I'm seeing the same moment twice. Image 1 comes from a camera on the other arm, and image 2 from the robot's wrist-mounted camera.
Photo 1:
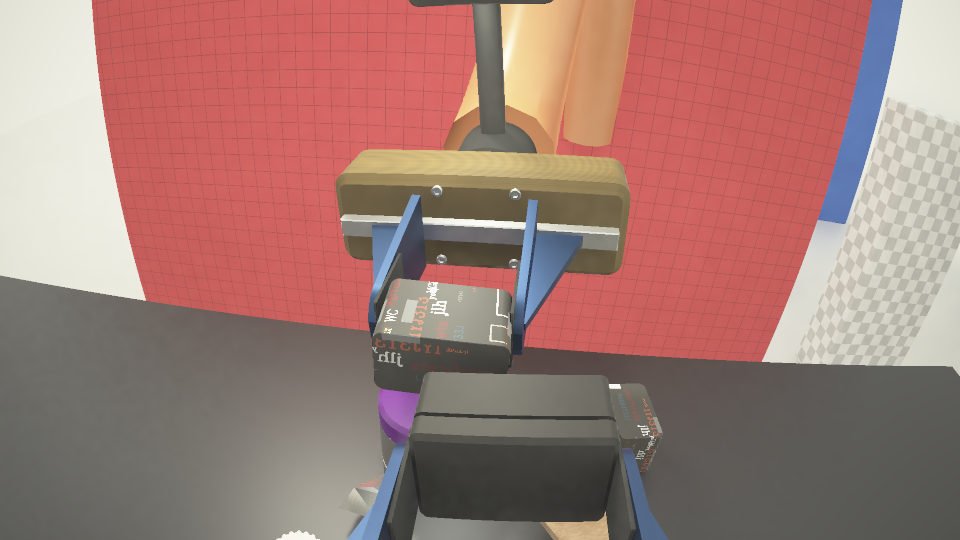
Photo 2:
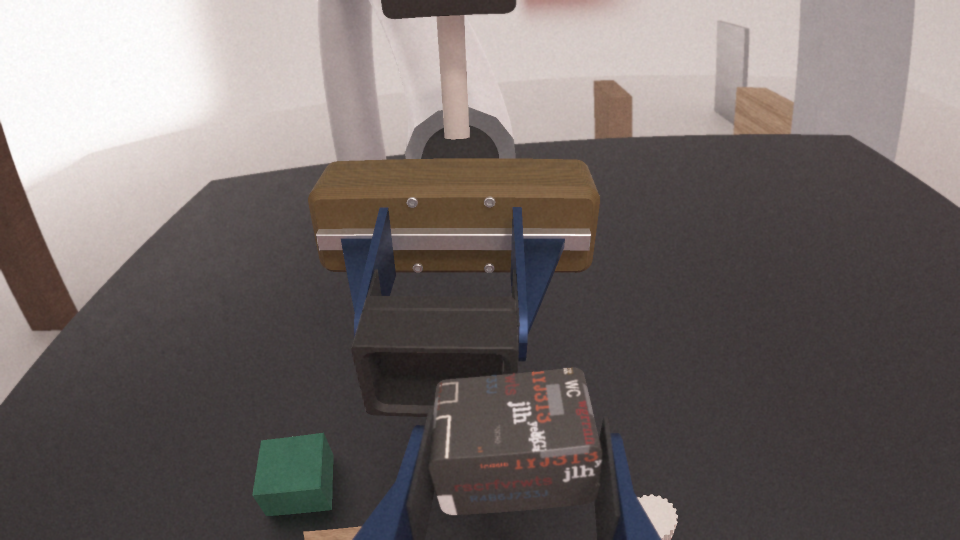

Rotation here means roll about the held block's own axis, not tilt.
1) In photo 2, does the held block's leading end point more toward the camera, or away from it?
Away
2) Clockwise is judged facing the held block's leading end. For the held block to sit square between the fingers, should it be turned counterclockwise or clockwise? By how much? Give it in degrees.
Counterclockwise, 6 degrees
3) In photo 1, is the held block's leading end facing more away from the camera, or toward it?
Toward
